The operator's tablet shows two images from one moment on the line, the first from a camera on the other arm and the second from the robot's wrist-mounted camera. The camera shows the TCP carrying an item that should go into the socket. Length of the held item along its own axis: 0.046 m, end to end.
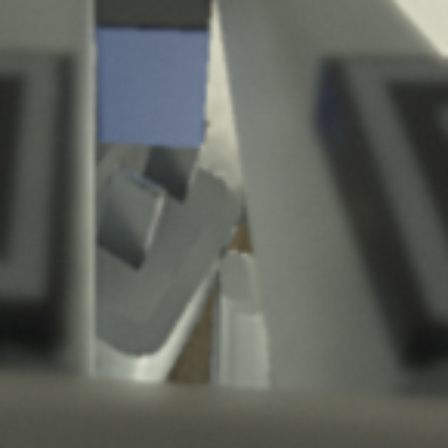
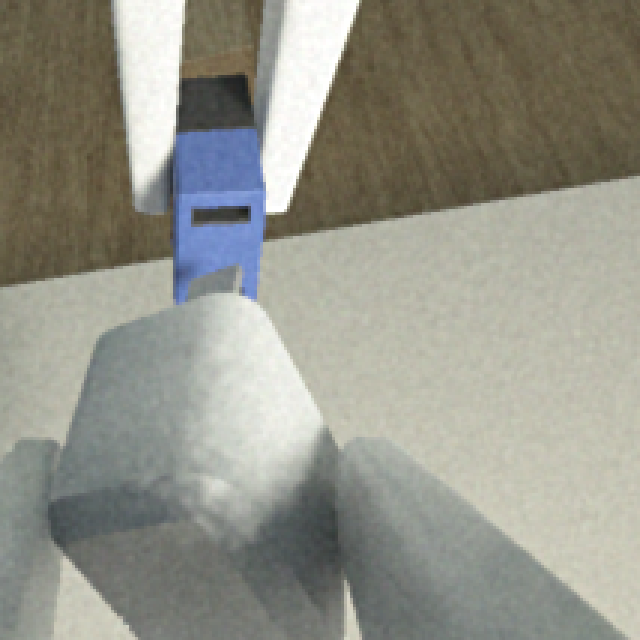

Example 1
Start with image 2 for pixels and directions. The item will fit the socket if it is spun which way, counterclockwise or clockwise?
clockwise

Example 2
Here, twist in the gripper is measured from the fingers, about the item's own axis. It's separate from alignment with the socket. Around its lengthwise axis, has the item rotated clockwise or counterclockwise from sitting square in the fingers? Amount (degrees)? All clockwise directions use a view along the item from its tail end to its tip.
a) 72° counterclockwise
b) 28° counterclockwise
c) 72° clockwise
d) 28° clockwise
b

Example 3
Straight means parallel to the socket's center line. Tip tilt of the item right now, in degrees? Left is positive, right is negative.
-9°

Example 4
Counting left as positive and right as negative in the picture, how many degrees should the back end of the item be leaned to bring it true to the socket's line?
-9°

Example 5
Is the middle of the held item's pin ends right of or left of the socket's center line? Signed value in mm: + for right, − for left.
1.9

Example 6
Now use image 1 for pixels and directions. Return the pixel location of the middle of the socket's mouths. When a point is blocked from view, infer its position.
(149, 81)

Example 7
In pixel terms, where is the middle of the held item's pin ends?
(164, 144)

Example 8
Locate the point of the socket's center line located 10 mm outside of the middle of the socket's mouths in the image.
(148, 138)

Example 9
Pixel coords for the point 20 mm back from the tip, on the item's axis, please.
(137, 238)

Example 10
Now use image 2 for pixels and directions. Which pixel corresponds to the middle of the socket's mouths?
(218, 257)

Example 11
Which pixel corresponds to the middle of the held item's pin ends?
(238, 312)

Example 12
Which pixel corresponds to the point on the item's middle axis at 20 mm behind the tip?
(221, 422)

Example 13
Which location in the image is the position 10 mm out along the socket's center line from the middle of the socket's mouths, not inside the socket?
(222, 302)

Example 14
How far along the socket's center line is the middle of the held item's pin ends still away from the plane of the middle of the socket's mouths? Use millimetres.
11.5 mm

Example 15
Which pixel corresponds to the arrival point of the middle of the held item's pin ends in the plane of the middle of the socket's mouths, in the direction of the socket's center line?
(232, 260)

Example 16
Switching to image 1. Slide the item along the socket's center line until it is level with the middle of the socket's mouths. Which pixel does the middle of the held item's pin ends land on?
(166, 78)
